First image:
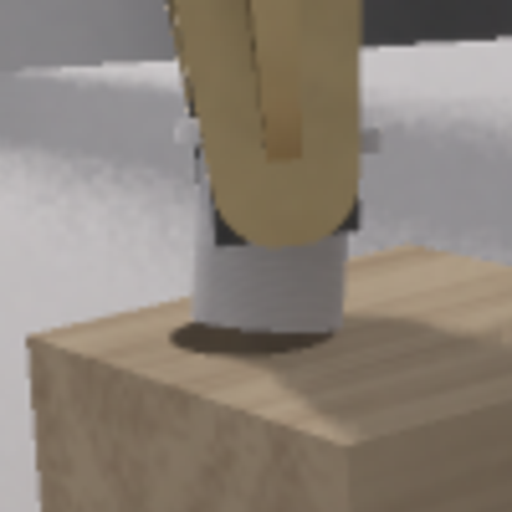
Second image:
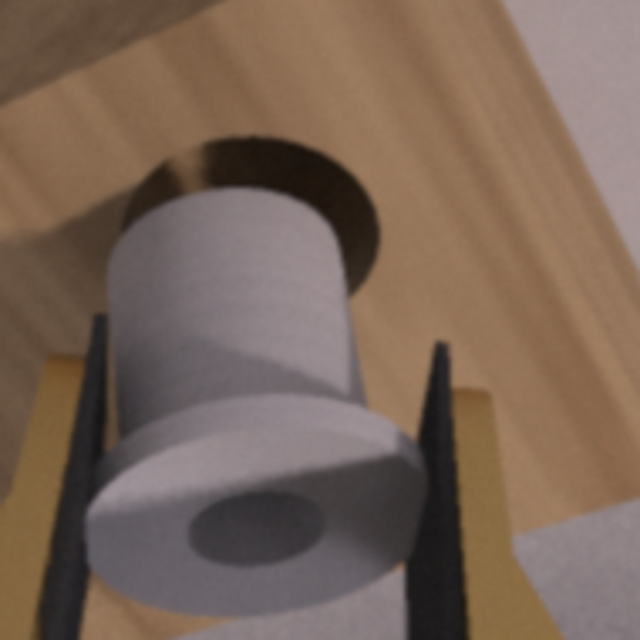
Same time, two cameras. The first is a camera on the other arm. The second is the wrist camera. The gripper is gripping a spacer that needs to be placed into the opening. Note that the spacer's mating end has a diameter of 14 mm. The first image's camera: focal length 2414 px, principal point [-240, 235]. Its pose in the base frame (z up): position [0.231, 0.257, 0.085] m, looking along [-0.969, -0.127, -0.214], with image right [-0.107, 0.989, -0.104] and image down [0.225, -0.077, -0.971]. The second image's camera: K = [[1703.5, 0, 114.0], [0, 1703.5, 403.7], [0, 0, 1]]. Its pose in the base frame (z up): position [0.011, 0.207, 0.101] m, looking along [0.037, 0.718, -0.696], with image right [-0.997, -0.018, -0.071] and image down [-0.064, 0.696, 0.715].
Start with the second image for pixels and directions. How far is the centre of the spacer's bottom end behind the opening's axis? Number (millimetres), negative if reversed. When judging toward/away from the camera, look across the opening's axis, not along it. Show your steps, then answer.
The second image: leading end at [223, 270], opening at [250, 240]
The first image: leading end at [266, 321], opening at [252, 333]
Let g be the gap along the axis, d the offset away from the second image's camera, and s the offset to the right in the second image
s ≈ -1.6 mm
In the second image it looks 1.8 mm out along the axis: 0.65 g + 0.76 d + 0.01 s = 1.8
In the first image it looks 1.0 mm out along the axis: 0.96 g + 0.03 d + 0.27 s = 1.0
Solving: g = 1.5 mm, d = 1.1 mm
=> 1.1
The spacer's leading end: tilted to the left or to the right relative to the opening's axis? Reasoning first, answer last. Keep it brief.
Leading end at [223, 270]
10 mm back along its center line: [240, 403]
If it were straight, that would be at [218, 387]
The difference has a component of 22.6 px to the right
At about 17.77 px/mm, that's 22.6 / 17.77 = 1.3 mm
Its rear end leans asin(1.3 / 10) = 7° that way, so its leading end points to the left
=> left
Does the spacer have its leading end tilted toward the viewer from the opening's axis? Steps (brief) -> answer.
If it were straight, the spacer would be seen about 41° from end-on
It's seen about 49° from end-on
Its rear end leans 49 - 41 = 8° away from the viewer, so its leading end points toward the viewer
=> yes
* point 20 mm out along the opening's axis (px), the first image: [239, 126]
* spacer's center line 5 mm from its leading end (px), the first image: [269, 268]
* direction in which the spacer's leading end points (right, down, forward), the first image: [-0.04, 0.99, 0.10]
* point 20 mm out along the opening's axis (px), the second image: [243, 489]
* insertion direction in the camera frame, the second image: [0.07, -0.71, 0.70]
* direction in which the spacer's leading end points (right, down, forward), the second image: [-0.06, -0.80, 0.59]
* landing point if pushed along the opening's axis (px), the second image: [223, 254]
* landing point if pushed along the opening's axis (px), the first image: [266, 336]
